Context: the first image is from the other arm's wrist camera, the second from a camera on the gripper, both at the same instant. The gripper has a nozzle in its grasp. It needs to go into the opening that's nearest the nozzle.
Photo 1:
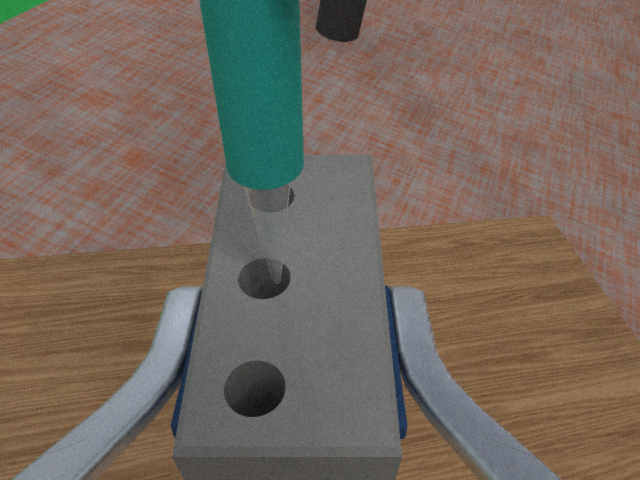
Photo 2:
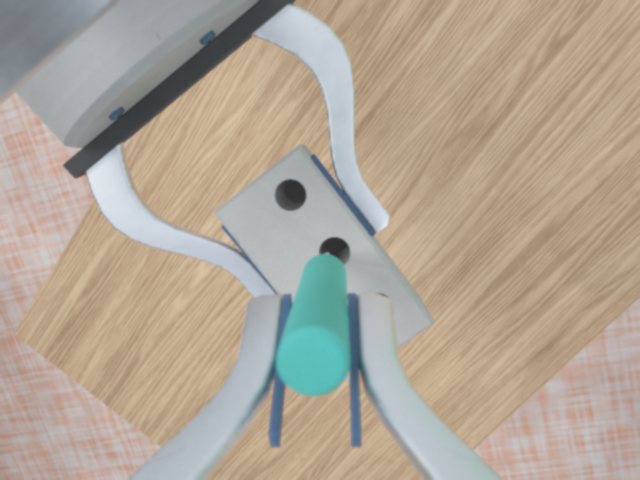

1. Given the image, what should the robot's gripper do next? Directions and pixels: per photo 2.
Shift the nozzle 2.4 mm right and 0.9 mm up in the image. Then push it straight in.
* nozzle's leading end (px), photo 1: (276, 280)
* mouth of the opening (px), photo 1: (264, 277)
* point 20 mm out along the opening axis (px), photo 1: (255, 206)
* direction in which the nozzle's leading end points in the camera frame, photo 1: [0.00, 0.67, 0.74]
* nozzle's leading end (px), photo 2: (327, 255)
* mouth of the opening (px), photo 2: (334, 252)
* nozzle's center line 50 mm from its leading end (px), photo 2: (322, 294)
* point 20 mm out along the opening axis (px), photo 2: (333, 265)
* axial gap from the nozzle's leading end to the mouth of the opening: 0.1 mm
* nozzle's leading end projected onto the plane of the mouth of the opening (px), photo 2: (327, 254)
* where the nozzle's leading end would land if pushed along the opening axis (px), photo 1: (276, 281)
